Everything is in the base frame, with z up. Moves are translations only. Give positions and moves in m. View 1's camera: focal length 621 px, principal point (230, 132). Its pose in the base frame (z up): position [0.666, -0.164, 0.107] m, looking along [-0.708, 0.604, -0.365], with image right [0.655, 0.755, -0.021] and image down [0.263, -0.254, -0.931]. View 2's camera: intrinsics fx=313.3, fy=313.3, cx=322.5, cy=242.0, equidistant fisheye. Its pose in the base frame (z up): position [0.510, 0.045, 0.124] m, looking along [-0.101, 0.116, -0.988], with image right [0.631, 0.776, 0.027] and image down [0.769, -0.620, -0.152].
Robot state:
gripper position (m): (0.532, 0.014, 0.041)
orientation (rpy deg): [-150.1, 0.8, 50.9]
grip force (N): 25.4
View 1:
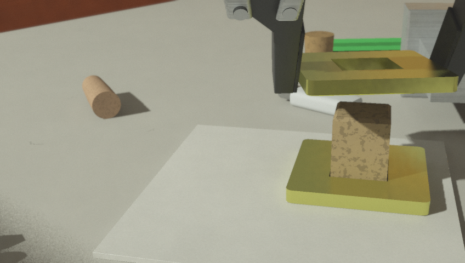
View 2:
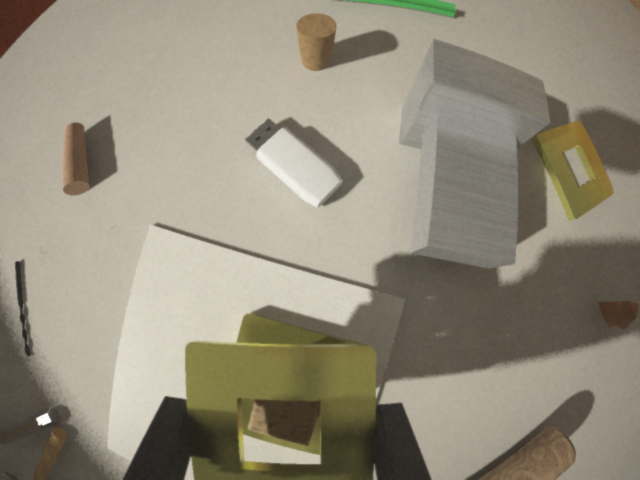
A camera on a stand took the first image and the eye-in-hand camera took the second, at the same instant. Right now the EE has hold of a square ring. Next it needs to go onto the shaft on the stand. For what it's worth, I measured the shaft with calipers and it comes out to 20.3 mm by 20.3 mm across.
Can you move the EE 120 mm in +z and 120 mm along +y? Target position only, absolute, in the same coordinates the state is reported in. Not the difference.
(0.532, 0.134, 0.161)

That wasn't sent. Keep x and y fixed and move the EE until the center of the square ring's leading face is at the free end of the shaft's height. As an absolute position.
(0.532, 0.014, 0.029)
